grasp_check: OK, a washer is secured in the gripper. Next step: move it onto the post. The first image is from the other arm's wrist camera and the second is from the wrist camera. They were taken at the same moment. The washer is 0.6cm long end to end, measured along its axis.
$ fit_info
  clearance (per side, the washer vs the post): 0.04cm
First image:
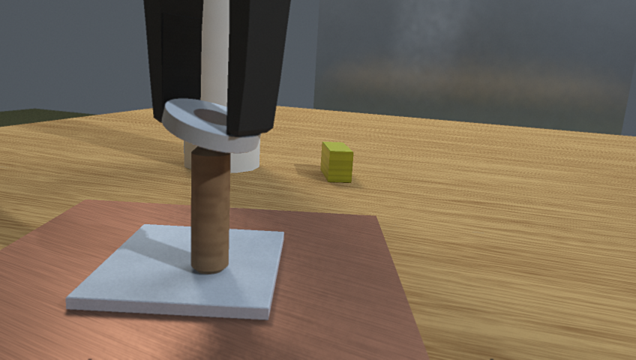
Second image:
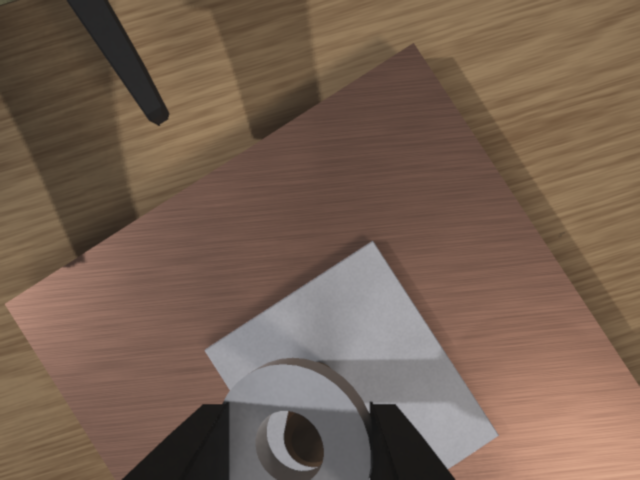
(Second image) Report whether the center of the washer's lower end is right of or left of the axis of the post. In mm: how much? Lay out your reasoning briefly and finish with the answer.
Leading end at (298, 435), post at (313, 440)
Gap along the axis ≈ 6.1 mm
Pushed straight on, it lands at (299, 425)
Its miss has a component of 14.8 px left
Scale that way ≈ 4.37 px/mm
Offset = 14.8 / 4.37 = 3.4 mm
So: Left, 3.4 mm
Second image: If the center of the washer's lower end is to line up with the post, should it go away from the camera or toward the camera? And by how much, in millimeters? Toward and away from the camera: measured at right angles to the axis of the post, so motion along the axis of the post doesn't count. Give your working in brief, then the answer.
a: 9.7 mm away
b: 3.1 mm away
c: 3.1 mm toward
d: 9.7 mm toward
The second image: leading end at (298, 435), post at (313, 440)
The first image: leading end at (210, 132), post at (211, 147)
Let g be the gap along the axis, d the offset away from the second image's camera, and s the offset to the right in the second image
s ≈ -3.4 mm
In the second image it looks -0.8 mm out along the axis: 0.37 g + 0.93 d + 0.04 s = -0.8
In the first image it looks 5.2 mm out along the axis: 0.98 g + 0.11 d + 0.13 s = 5.2
Solving: g = 6.1 mm, d = -3.1 mm
So: b
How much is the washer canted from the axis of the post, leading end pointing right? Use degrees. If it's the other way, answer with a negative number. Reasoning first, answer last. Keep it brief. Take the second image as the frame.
Leading end at (298, 435)
10 mm back along its center line: (281, 456)
If it were straight, that would be at (296, 456)
The difference has a component of 15.0 px left
At about 5.14 px/mm, that's 15.0 / 5.14 = 2.9 mm
Its rear end leans asin(2.9 / 10) = 17° that way, so its leading end points right
So: 17
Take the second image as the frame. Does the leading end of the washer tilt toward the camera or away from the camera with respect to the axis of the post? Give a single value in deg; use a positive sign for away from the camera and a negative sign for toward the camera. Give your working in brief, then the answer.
Leading end at (298, 435)
10 mm back along its center line: (281, 456)
If it were straight, that would be at (296, 456)
The difference has a component of 2.5 px away from the camera
At about 5.2 px/mm, that's 2.5 / 5.2 = 0.5 mm
Its rear end leans asin(0.5 / 10) = 3° that way, so its leading end points toward the camera
So: -3
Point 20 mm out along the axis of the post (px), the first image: (211, 91)
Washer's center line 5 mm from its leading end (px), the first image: (214, 119)
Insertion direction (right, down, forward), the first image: [-0.06, 0.97, 0.23]
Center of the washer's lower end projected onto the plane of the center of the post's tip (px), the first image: (210, 149)
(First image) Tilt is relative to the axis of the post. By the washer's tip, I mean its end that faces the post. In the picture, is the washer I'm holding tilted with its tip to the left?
Yes
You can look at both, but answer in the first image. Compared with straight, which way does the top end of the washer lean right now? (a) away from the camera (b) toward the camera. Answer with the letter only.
b
